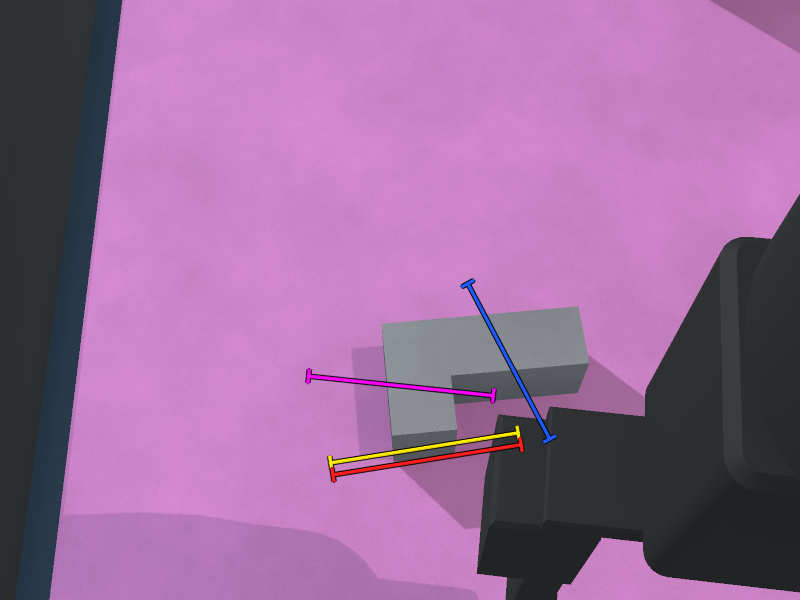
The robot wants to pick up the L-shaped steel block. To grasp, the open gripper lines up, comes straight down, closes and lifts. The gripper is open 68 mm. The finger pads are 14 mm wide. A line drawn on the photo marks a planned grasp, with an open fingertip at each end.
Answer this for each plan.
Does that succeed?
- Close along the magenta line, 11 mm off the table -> No
